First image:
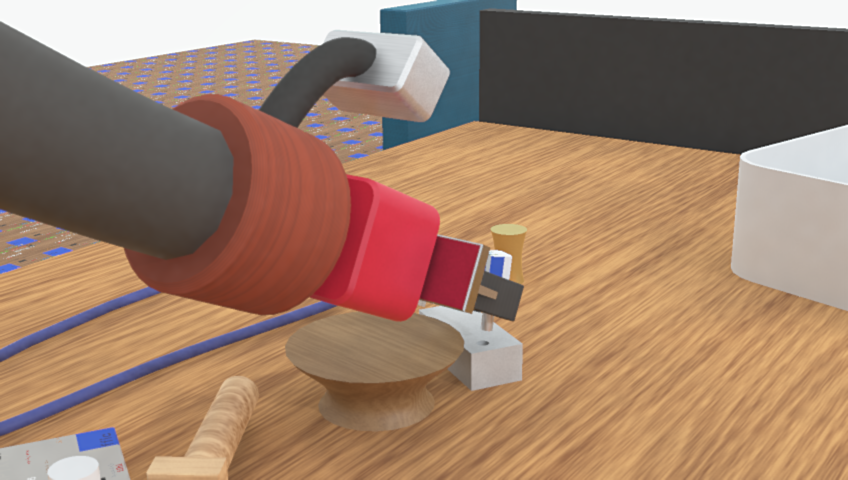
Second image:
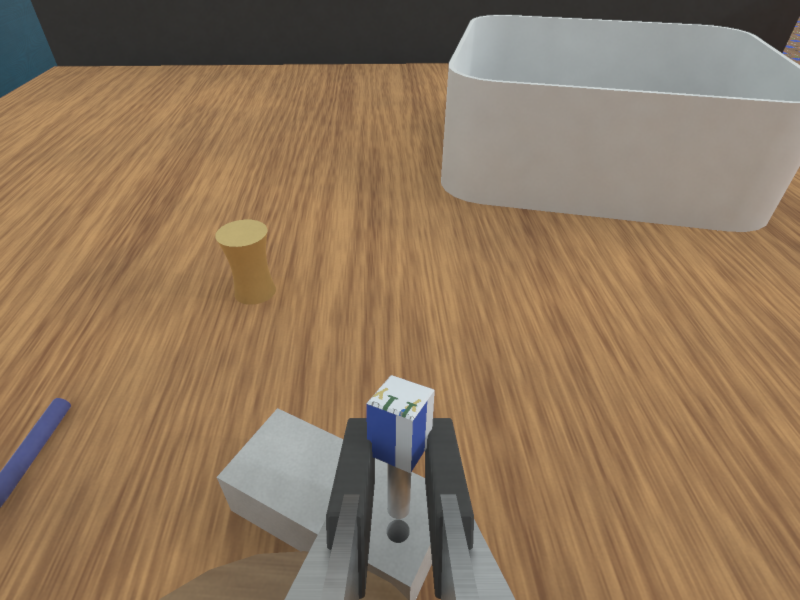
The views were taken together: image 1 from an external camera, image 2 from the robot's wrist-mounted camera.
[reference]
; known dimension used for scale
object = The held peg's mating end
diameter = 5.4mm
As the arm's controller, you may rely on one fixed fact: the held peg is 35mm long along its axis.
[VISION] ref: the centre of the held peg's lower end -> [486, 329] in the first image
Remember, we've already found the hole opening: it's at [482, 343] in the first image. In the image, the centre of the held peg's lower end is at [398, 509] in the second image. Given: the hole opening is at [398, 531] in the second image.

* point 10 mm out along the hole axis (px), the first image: [483, 322]
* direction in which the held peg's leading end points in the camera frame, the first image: [-0.11, 0.98, 0.17]
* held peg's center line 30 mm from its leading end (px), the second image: [400, 414]
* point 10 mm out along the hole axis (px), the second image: [398, 510]
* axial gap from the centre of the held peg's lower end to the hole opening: 5.7 mm
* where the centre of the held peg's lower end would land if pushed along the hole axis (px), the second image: [398, 520]
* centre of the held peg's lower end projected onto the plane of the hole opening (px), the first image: [486, 341]
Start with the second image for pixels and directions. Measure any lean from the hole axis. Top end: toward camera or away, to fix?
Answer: toward
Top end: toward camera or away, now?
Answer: away
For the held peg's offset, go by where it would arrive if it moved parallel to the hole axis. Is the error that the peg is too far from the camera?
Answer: Yes
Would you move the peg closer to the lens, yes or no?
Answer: Yes
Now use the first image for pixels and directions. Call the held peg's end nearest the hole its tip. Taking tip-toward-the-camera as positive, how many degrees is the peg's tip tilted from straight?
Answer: 9 degrees
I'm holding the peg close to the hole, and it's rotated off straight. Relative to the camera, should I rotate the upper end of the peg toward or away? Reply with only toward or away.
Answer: toward
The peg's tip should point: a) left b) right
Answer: b
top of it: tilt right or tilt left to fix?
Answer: left
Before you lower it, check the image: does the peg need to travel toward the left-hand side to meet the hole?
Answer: Yes
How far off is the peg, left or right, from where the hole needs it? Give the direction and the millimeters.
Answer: 1.6 mm right
